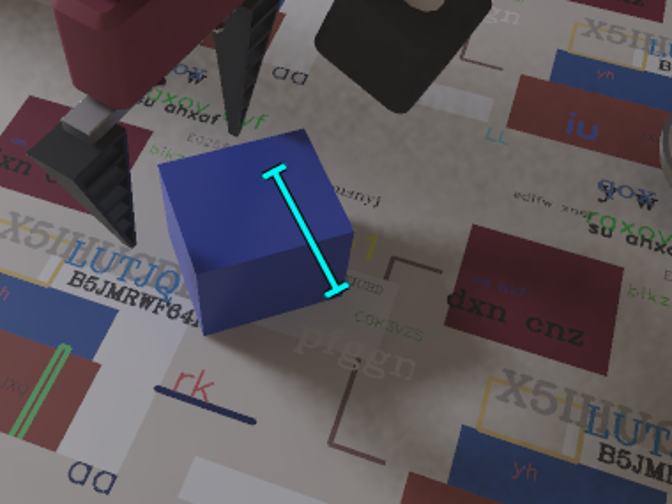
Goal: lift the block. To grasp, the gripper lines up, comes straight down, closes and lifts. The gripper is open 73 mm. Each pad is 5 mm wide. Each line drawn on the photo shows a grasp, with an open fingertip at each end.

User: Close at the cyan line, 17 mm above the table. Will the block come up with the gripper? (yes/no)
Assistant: yes
